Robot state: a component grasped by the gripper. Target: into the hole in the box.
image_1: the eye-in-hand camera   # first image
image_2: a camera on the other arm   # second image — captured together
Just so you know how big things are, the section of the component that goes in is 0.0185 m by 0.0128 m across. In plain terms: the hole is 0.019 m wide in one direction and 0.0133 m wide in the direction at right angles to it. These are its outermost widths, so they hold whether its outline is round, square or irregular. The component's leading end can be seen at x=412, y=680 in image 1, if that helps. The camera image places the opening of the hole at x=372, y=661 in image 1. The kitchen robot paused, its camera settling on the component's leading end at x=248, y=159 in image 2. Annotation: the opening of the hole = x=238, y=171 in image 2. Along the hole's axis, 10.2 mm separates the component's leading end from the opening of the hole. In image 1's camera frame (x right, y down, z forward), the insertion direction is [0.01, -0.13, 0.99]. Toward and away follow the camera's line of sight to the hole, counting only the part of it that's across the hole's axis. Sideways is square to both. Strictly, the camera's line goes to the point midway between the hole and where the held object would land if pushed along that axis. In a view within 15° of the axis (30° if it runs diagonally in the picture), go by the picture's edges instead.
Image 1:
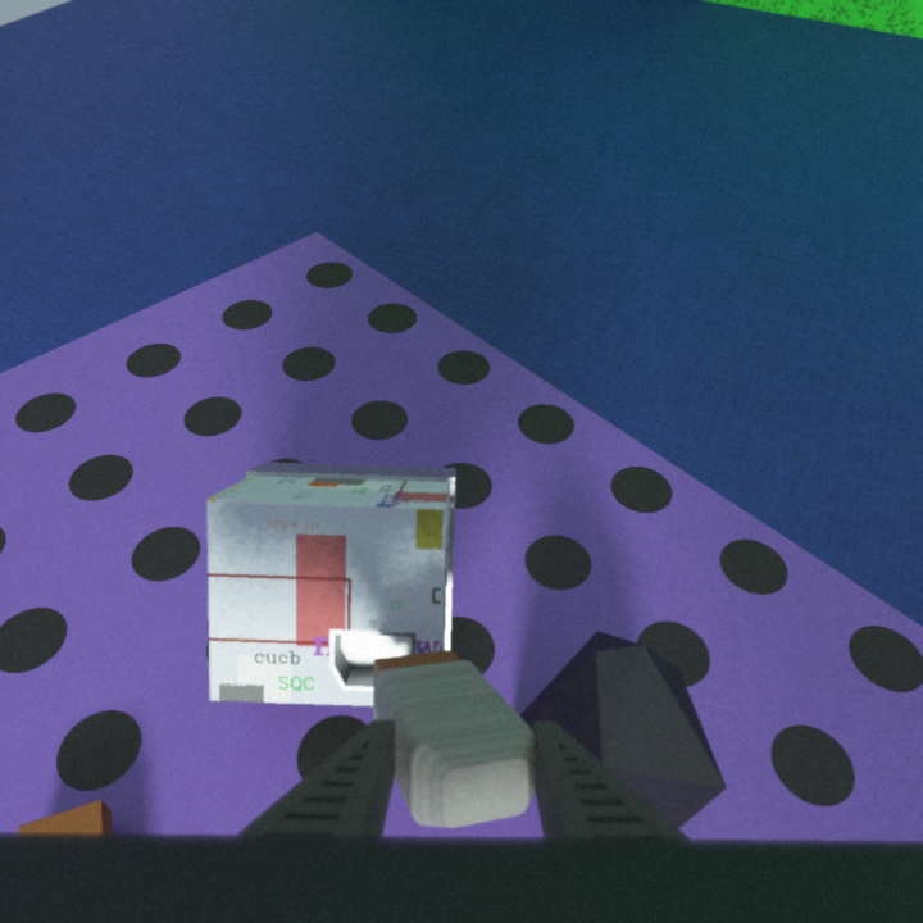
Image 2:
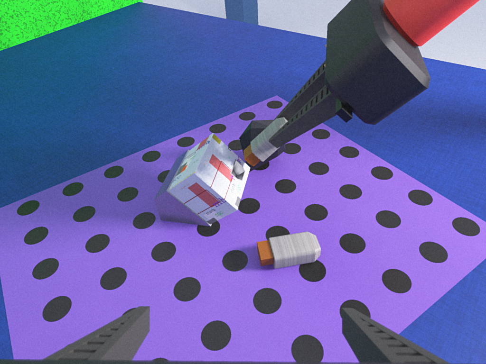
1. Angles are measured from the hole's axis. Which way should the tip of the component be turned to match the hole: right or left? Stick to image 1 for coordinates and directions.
Right

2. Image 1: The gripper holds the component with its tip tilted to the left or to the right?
The tip is tilted to the left.

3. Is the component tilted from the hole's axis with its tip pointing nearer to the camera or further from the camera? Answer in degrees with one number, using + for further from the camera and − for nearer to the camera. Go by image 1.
5.7

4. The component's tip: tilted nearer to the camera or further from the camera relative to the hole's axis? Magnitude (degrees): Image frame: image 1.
5.7° further
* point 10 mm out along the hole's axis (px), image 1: x=367, y=678
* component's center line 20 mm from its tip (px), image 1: x=437, y=716
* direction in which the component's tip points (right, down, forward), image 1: [-0.31, -0.11, 0.94]
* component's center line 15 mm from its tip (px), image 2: x=260, y=148
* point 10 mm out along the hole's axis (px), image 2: x=246, y=166
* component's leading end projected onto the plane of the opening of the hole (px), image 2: x=240, y=163
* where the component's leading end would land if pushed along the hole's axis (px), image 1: x=416, y=662
